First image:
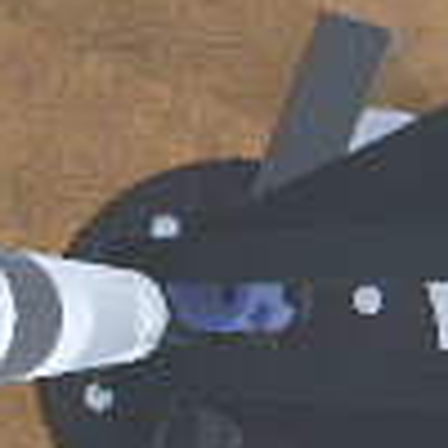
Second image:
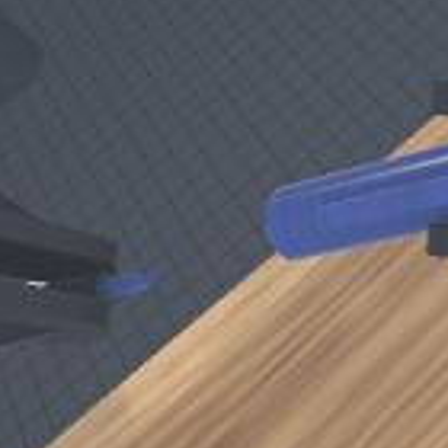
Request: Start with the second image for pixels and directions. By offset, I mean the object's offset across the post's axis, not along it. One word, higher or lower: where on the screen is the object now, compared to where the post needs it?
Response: higher
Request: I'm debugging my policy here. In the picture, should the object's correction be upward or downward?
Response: Downward
